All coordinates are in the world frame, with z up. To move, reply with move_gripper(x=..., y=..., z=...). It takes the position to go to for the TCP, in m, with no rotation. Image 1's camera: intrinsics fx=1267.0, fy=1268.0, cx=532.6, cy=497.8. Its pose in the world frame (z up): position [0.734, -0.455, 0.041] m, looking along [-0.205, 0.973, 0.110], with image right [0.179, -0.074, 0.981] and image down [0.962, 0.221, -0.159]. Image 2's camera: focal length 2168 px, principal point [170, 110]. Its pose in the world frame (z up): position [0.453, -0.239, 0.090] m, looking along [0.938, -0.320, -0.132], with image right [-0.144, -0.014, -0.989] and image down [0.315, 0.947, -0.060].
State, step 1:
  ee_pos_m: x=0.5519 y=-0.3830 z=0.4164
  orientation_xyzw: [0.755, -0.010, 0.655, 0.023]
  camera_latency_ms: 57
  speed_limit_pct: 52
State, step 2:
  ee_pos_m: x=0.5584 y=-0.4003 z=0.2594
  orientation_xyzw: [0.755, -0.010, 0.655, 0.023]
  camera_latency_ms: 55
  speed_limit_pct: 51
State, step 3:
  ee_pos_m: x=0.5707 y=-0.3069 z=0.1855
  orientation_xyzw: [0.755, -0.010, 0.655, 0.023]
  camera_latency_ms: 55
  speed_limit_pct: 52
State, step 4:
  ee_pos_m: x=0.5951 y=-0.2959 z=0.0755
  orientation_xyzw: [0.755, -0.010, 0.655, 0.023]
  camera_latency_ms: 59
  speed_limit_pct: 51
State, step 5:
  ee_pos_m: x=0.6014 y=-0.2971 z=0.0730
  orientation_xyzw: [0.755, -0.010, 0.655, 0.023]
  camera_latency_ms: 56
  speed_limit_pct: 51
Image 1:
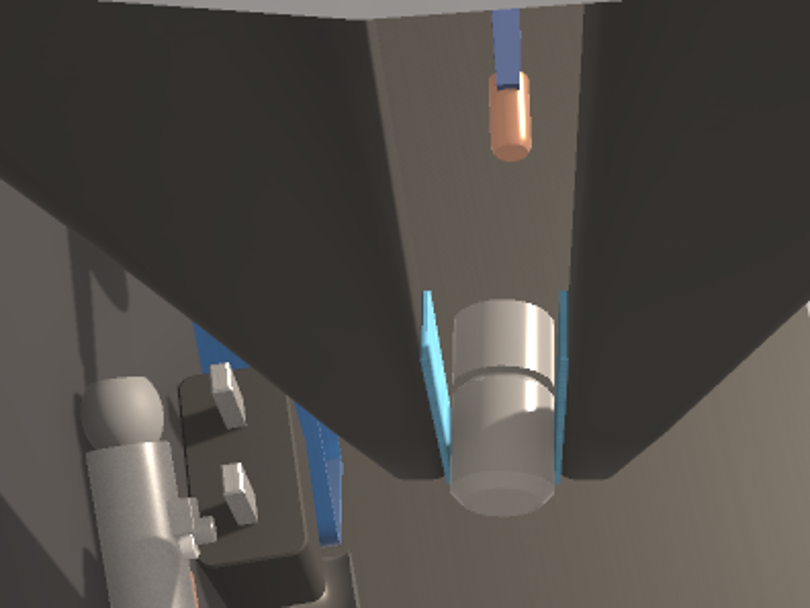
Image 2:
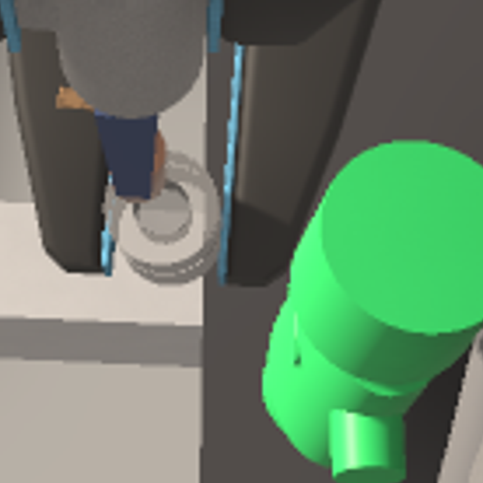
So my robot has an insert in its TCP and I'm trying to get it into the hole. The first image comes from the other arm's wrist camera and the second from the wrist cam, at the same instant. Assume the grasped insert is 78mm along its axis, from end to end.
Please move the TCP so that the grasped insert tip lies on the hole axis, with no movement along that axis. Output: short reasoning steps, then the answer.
Now at x=0.6014 y=-0.2971 z=0.0730
Move by x=-0.0003 y=-0.0010 z=-0.0008
x: 0.6014 - 0.0003 = 0.6011
y: -0.2971 - 0.0010 = -0.2981
z: 0.0730 - 0.0008 = 0.0722
Final answer: move_gripper(x=0.6011, y=-0.2981, z=0.0722)
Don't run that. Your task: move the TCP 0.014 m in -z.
move_gripper(x=0.6014, y=-0.2971, z=0.0590)
